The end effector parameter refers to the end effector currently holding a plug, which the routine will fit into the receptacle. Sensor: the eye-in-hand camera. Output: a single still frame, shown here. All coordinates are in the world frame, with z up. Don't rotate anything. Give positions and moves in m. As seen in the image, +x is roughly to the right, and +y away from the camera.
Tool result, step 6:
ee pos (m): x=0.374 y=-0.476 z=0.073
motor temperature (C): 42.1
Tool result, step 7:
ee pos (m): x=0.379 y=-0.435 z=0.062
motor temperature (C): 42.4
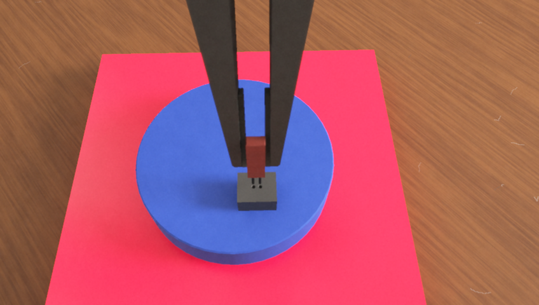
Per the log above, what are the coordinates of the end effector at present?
x=0.379 y=-0.435 z=0.062

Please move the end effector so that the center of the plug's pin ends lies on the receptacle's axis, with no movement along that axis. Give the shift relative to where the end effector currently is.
x=0.000 y=0.000 z=0.000
